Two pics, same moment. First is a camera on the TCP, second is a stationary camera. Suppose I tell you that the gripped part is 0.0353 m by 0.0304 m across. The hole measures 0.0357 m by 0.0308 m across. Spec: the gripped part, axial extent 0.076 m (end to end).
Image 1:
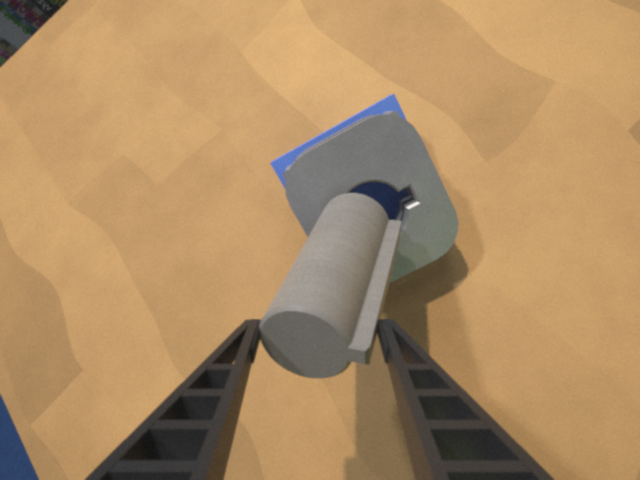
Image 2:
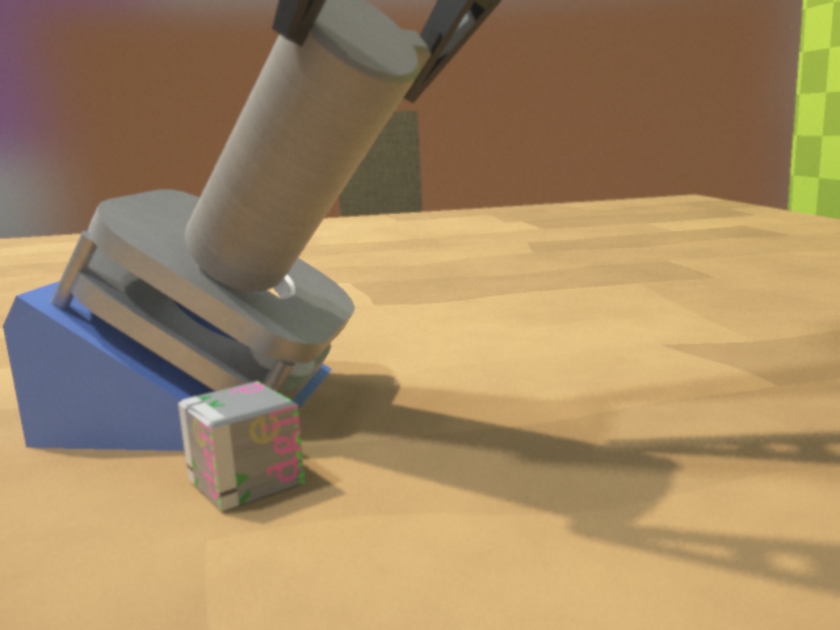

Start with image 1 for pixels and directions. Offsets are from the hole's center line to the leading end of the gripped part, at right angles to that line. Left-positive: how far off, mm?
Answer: 8.3 mm
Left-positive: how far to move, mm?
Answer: -8.3 mm
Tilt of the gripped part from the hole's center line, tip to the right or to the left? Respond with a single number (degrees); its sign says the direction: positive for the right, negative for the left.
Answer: 16.0
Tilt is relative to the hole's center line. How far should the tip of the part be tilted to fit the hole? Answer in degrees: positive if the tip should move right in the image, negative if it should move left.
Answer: -16.0°
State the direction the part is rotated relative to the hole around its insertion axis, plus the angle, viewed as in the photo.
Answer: clockwise, 28.7°
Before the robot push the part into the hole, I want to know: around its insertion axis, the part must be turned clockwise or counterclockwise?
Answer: Counterclockwise
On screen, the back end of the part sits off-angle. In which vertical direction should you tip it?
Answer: Up
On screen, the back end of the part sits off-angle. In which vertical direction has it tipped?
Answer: Down
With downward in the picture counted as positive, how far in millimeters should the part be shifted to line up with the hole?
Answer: -2.0 mm
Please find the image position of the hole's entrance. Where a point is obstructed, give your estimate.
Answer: (373, 215)
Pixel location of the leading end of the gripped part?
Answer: (355, 222)
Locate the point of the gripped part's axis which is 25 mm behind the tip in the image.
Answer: (342, 253)
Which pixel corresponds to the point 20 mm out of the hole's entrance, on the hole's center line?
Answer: (378, 226)
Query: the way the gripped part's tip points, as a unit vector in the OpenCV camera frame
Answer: [0.28, -0.52, 0.81]
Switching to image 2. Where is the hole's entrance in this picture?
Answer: (245, 266)
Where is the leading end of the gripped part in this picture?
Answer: (237, 251)
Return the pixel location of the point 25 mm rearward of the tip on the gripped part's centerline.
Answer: (271, 190)
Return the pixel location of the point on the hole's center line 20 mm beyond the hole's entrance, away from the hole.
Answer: (277, 209)
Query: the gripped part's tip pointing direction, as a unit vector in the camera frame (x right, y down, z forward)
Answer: [-0.52, 0.58, 0.63]
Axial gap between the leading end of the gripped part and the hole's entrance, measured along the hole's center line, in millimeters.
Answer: 5.6 mm
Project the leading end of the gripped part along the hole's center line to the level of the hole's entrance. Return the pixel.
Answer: (228, 267)
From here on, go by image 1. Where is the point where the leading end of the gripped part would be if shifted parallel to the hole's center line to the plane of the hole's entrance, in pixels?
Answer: (354, 219)
